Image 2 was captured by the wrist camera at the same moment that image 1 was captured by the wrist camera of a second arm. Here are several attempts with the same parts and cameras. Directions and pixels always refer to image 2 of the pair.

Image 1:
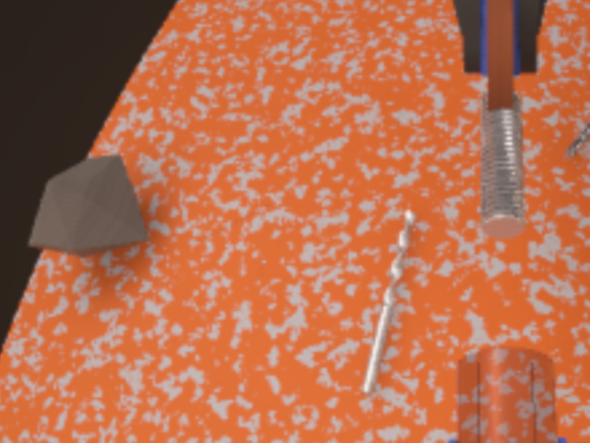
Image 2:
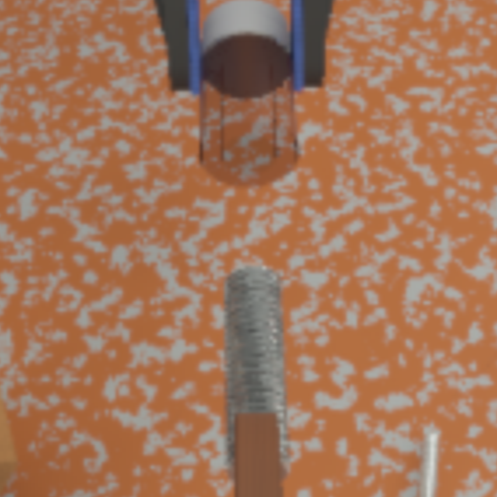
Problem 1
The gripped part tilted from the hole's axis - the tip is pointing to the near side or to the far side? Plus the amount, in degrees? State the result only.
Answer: 0.0°
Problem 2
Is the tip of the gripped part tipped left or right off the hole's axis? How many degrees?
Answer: 0.0°
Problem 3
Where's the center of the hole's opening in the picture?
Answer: (249, 155)
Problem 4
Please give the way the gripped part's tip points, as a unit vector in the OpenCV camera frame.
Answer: [-0.03, -0.89, 0.46]

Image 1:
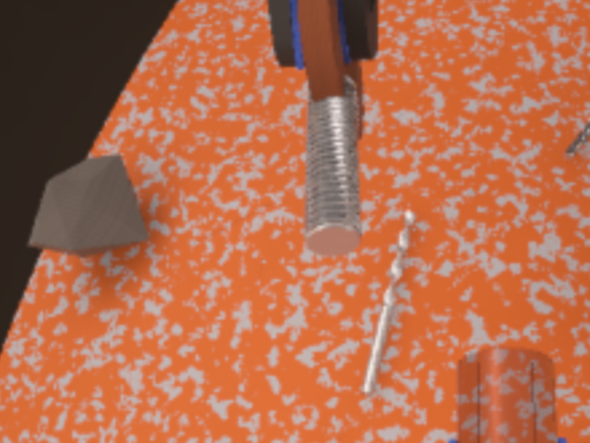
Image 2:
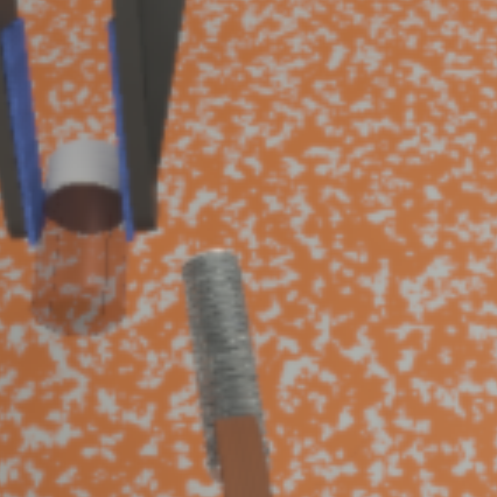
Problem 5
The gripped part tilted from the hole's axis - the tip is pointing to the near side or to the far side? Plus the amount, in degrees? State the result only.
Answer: near side, 2.6°
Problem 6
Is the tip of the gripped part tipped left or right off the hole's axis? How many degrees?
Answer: left, 7.2°
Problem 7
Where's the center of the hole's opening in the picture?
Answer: (77, 313)
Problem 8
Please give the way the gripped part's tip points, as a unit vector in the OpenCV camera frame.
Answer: [-0.15, -0.93, 0.34]
